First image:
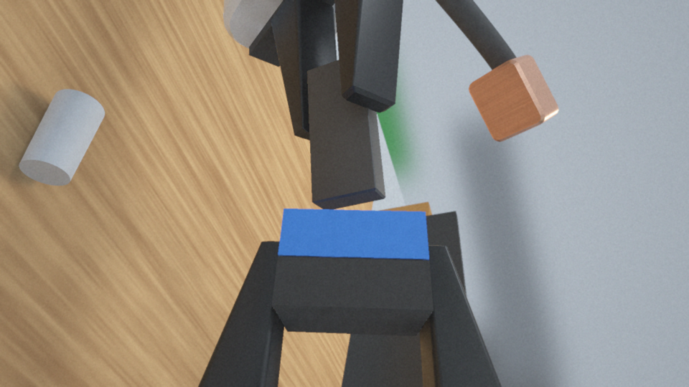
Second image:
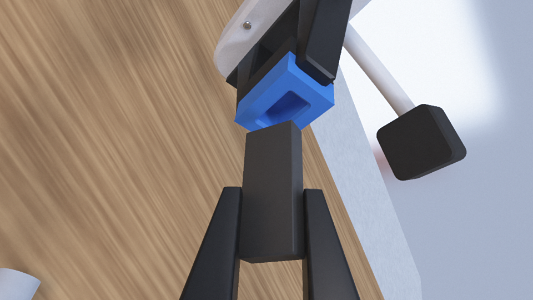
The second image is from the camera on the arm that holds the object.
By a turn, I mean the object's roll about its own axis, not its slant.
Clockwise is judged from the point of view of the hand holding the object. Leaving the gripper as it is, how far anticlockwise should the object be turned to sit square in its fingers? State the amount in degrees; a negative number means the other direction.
-29
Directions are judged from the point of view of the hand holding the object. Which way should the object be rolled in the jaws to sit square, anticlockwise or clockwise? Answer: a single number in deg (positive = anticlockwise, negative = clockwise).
-29
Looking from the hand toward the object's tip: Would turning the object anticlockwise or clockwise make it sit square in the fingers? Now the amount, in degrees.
29° clockwise
